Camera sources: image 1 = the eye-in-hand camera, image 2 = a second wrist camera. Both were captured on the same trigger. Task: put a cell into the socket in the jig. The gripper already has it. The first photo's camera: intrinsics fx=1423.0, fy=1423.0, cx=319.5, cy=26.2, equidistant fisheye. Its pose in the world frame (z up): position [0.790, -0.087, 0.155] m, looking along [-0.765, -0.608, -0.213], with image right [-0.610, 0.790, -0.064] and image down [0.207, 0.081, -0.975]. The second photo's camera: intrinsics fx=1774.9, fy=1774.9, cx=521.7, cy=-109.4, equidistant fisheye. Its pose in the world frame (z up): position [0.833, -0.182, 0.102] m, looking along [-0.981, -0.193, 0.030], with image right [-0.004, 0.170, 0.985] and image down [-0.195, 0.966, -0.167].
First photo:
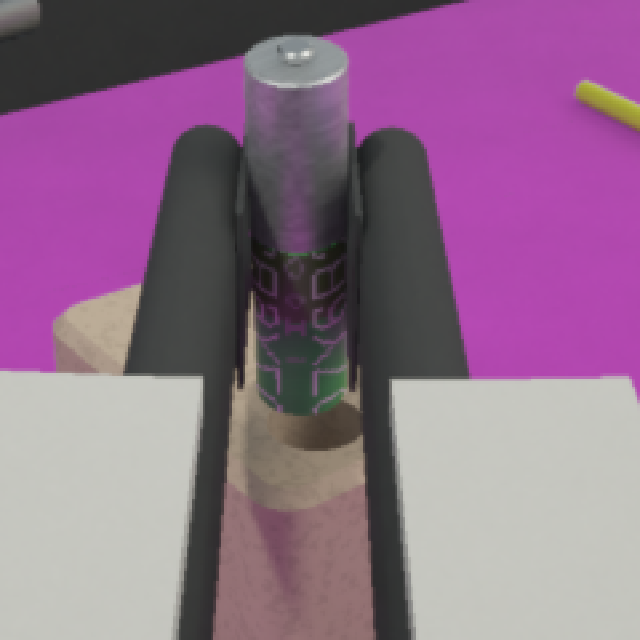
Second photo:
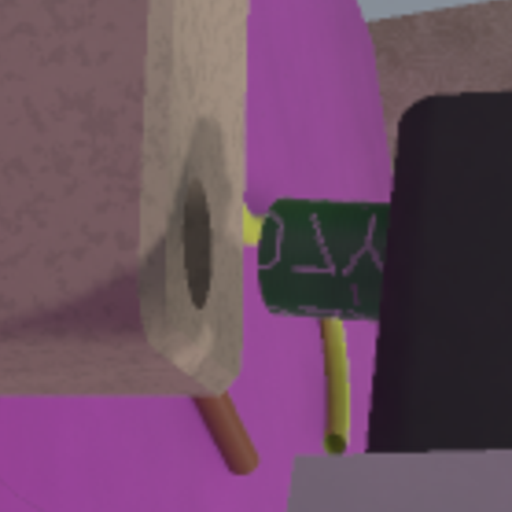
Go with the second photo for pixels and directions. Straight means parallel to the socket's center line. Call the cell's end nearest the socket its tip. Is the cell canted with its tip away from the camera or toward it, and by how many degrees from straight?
Tip away from the camera, 8.2°

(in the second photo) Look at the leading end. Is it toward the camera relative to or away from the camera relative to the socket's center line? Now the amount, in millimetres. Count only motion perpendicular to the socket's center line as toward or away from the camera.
4.6 mm toward

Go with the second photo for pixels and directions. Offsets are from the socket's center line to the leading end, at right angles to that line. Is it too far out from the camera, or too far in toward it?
Too far in toward the camera, 4.6 mm.

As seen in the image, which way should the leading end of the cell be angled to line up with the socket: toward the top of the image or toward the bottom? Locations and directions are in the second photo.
bottom

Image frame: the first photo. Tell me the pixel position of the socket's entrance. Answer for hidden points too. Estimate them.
(315, 422)

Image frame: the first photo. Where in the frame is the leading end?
(301, 387)

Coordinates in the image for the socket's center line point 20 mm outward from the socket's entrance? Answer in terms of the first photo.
(318, 279)

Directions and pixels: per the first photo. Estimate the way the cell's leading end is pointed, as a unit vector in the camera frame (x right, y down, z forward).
[0.01, 0.89, 0.46]

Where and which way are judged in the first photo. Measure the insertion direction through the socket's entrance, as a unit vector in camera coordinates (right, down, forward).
[-0.02, 0.95, 0.31]

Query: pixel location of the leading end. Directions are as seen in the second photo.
(274, 256)

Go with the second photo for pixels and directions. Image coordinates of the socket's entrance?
(198, 243)

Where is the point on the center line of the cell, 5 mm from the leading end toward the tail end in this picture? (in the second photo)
(328, 259)

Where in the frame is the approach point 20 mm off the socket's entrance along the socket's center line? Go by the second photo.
(414, 237)

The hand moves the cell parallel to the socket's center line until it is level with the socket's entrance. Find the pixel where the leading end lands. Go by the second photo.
(187, 258)

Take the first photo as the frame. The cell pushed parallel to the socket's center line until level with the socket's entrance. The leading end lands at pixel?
(300, 442)

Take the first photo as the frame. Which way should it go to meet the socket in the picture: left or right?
Right

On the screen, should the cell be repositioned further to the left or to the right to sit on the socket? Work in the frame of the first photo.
It should be repositioned further to the right.
